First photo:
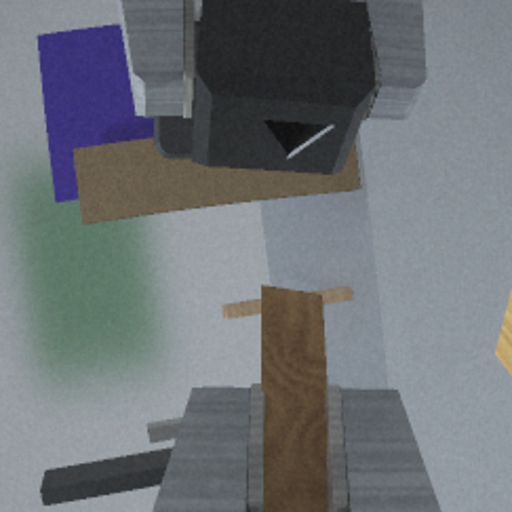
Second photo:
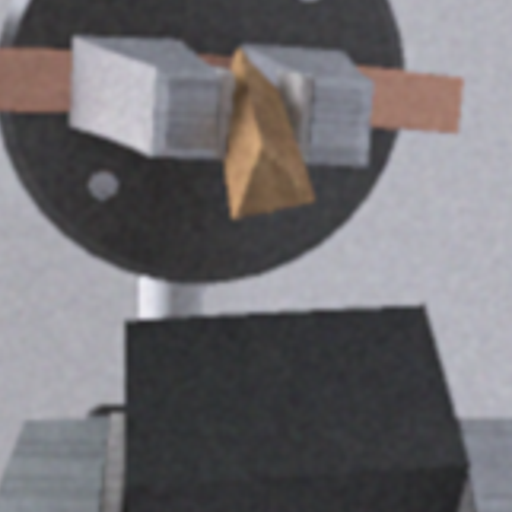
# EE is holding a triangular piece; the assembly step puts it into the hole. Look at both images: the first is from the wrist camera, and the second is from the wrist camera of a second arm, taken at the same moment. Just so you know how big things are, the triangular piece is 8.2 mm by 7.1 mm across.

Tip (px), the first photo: x=286, y=298
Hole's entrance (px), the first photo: x=293, y=135
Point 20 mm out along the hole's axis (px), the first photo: x=295, y=267
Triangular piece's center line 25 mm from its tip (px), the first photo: x=291, y=486
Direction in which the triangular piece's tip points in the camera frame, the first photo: [-0.02, -0.91, 0.42]
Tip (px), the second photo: x=270, y=189
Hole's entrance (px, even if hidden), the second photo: x=297, y=392
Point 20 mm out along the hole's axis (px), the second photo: x=275, y=245
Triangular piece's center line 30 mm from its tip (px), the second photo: x=246, y=83
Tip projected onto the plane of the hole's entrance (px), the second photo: x=294, y=347
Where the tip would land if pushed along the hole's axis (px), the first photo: x=285, y=156
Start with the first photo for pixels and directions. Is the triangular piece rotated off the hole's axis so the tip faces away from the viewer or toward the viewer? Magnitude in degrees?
Away, 9°
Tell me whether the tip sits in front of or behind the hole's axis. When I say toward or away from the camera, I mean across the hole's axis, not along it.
Behind
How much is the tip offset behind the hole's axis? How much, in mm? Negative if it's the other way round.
5.2
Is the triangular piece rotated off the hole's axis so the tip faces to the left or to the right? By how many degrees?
Left, 1°
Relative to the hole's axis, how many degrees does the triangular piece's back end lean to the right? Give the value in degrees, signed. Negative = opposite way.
1
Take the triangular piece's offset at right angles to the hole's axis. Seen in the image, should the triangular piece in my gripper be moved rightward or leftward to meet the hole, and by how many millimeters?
Rightward, 1.2 mm
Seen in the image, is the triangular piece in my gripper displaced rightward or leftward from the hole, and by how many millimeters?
Leftward, 1.2 mm
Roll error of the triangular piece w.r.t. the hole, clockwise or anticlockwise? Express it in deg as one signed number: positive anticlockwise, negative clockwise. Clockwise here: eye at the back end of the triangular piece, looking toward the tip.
-10
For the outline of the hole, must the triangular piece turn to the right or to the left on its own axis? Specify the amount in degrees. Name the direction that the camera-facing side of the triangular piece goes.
Left, 10°
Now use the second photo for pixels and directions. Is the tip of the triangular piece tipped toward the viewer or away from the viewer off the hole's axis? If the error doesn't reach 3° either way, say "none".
Toward
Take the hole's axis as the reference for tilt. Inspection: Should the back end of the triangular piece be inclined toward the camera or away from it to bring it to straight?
The back end should be inclined 9° toward the camera.
